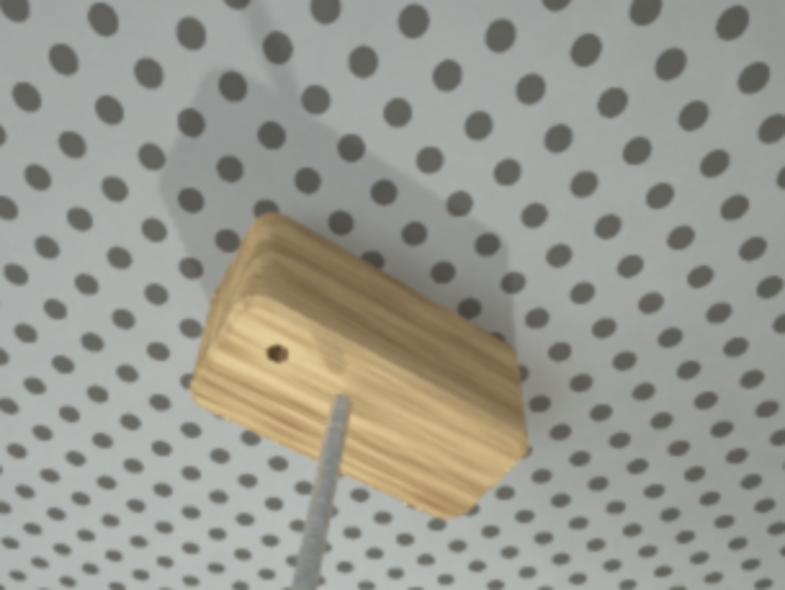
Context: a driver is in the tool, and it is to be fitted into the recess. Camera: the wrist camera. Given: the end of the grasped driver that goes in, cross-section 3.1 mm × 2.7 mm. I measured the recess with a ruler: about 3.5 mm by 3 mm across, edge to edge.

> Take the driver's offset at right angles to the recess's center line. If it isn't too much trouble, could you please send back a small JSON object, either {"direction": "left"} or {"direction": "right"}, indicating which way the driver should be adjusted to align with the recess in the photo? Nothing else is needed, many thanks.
{"direction": "left"}

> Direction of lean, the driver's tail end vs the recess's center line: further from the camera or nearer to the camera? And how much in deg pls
Further, 5.3 degrees

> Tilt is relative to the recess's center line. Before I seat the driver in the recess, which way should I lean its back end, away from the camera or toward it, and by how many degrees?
Toward the camera, by 5.3 degrees.

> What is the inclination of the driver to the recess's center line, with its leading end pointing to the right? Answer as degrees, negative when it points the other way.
4.8

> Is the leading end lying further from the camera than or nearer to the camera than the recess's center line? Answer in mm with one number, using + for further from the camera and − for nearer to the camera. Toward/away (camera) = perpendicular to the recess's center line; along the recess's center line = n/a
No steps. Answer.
3.9

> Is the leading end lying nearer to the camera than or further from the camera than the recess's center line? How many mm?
Further, 3.9 mm
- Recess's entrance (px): (277, 354)
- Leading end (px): (342, 401)
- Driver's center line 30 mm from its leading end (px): (308, 569)
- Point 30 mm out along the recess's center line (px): (253, 505)
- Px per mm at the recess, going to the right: 7.1
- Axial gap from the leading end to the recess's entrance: 3.6 mm
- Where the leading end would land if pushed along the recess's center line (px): (343, 385)
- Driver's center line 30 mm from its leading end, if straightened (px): (330, 558)
